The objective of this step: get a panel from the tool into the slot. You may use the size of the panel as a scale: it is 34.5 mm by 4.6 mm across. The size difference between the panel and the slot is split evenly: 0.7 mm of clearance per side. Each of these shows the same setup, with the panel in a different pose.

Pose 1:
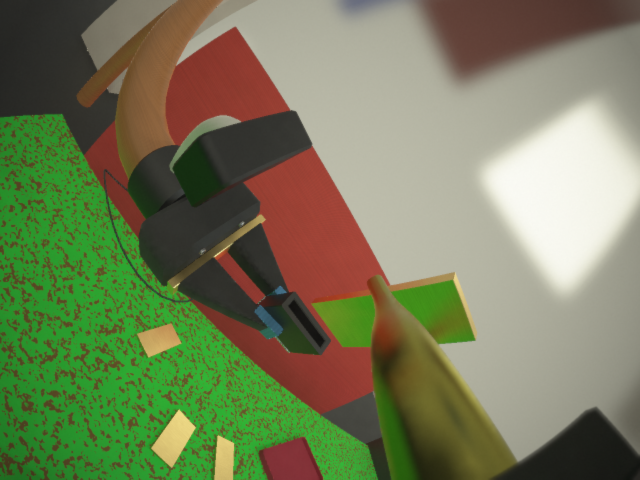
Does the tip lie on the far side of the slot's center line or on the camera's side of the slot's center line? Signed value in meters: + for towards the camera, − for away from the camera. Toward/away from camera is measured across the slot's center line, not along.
0.000
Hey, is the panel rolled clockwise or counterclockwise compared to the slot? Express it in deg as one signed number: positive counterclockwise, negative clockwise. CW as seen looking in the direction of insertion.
0
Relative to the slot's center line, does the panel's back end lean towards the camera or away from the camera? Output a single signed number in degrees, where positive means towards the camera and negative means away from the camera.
0
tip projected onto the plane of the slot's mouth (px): (308, 324)
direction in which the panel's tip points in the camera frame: [-0.68, 0.26, 0.69]

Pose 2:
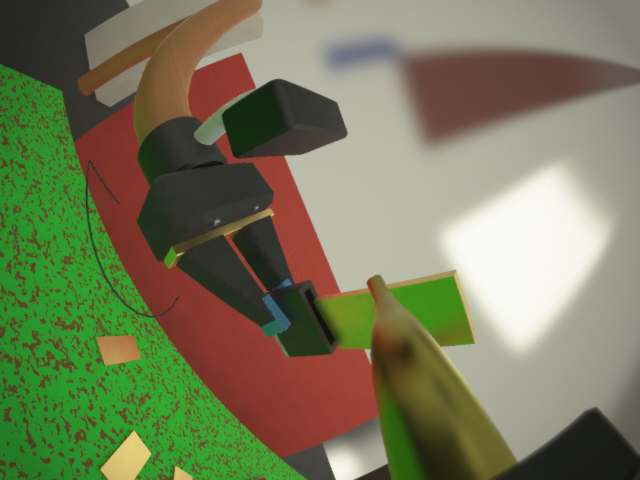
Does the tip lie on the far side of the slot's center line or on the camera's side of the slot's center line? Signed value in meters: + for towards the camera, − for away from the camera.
-0.003
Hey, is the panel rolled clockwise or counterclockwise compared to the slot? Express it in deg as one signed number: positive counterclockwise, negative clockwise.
3
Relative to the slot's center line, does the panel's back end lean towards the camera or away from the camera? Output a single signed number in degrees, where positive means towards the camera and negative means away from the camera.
12
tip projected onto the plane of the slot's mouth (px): (325, 324)
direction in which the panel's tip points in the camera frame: [-0.68, 0.26, 0.69]

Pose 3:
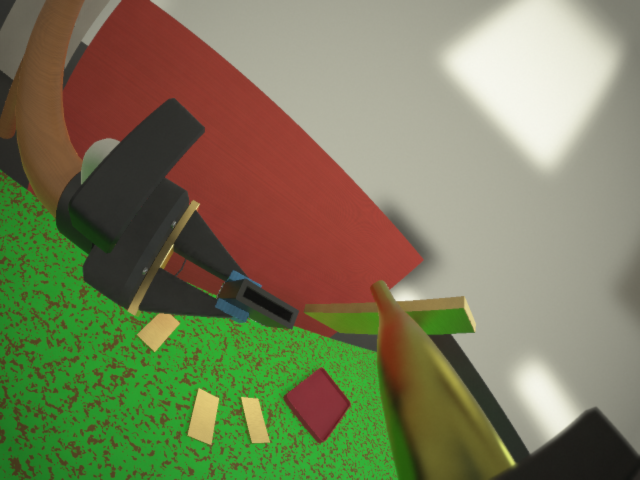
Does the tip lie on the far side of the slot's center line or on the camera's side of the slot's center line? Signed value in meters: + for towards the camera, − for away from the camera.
-0.017
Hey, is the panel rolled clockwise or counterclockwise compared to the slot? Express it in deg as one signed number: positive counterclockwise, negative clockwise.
3
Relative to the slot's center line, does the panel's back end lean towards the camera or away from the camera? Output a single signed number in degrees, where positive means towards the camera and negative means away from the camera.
-9
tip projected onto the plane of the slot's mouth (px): (292, 318)
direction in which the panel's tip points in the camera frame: [-0.77, 0.16, 0.62]

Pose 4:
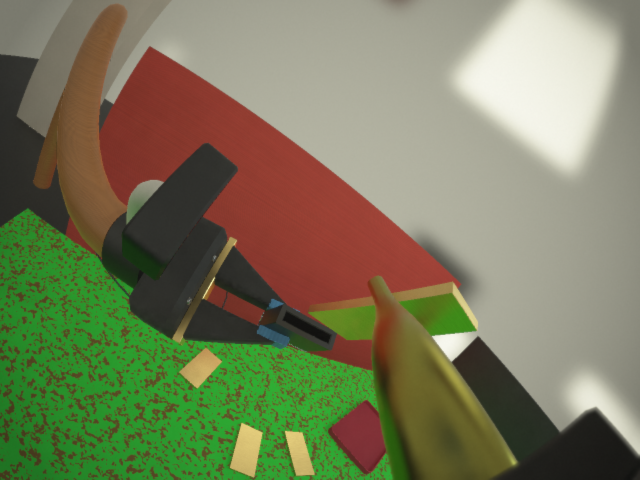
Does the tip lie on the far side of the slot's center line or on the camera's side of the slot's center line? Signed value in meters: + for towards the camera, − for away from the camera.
0.000
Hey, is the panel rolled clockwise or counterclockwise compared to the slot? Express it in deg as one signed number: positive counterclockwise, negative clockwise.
-1
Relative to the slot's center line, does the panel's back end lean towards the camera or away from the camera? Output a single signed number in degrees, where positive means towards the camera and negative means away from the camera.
-9
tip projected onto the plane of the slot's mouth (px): (308, 327)
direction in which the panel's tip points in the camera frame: [-0.68, 0.26, 0.69]

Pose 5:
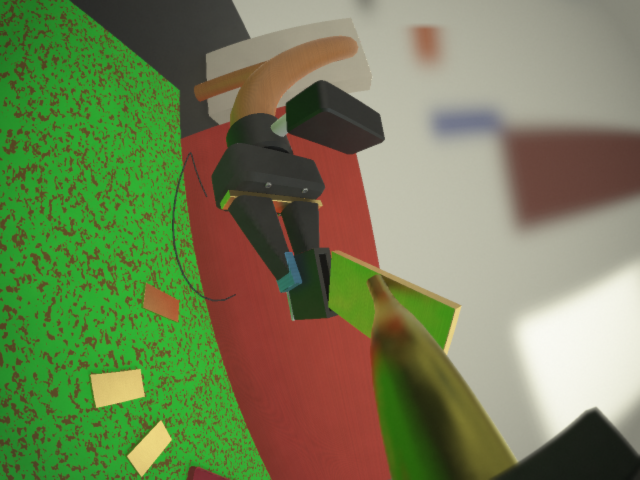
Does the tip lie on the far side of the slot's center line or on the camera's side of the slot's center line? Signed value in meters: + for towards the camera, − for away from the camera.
0.007
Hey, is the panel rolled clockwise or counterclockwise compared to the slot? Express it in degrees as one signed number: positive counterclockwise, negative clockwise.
4
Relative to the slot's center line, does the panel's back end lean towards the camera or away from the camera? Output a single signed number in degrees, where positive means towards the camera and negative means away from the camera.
15
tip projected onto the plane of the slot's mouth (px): (320, 282)
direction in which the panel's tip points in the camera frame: [-0.52, -0.23, 0.83]
